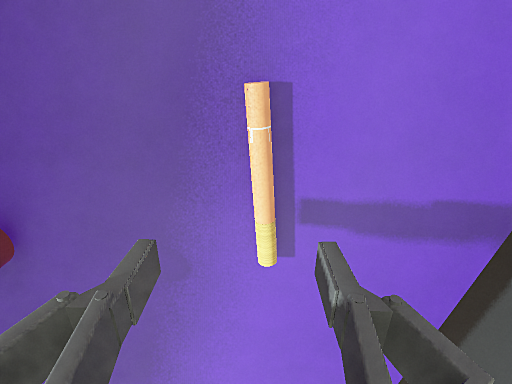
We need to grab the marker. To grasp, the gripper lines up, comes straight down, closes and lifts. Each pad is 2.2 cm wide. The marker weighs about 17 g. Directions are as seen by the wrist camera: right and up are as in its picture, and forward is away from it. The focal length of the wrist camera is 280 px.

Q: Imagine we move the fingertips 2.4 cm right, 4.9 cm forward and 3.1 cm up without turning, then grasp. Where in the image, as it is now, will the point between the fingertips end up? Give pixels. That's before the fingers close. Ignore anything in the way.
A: (274, 199)

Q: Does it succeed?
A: No.

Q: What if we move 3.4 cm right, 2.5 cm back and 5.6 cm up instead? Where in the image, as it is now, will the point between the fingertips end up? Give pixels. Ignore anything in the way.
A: (307, 149)

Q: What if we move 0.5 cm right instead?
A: (246, 257)
